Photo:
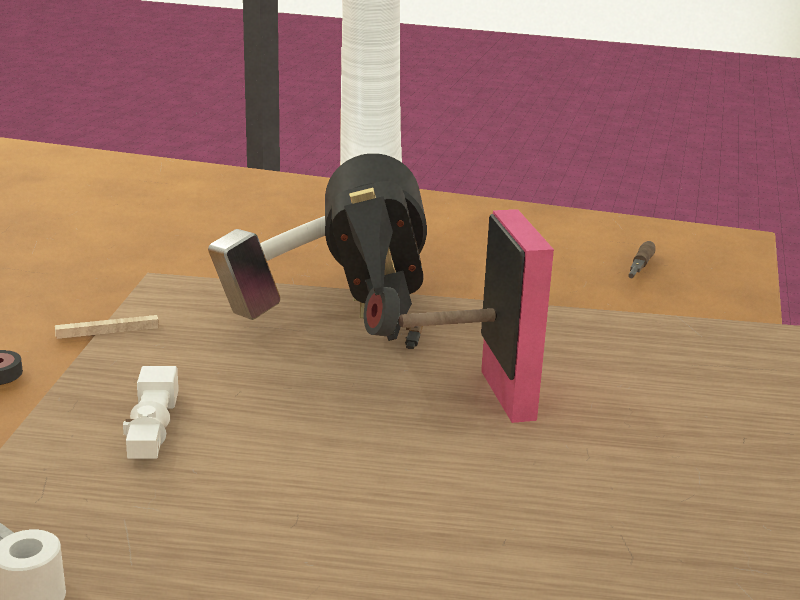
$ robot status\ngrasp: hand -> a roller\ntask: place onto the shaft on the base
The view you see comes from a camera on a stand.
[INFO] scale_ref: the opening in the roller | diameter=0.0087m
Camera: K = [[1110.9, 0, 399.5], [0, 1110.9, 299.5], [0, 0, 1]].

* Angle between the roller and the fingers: 107 degrees
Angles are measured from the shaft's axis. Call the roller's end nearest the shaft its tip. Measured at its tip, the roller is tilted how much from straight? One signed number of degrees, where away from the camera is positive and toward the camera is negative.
+15°
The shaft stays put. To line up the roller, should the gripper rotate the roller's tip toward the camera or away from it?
Rotate the tip 15° toward the camera.
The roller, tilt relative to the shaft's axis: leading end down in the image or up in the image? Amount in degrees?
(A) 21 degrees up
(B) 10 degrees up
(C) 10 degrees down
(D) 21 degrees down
C
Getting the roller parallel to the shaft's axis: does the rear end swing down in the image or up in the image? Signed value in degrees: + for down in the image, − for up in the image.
+10
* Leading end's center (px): (389, 312)
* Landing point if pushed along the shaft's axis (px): (400, 311)
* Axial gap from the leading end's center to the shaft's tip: 6.8 mm
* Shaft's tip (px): (399, 321)
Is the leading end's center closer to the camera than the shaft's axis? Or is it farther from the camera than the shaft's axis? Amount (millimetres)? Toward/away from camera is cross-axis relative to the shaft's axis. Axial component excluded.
Unclear from this view: probably between 12.0 mm closer and 0.0 mm. I'd look again from closer, or from another side.
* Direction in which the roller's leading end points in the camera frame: [0.89, 0.12, 0.45]
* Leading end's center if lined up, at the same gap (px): (388, 321)
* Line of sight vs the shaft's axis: 78 degrees
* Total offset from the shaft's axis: 7.1 mm
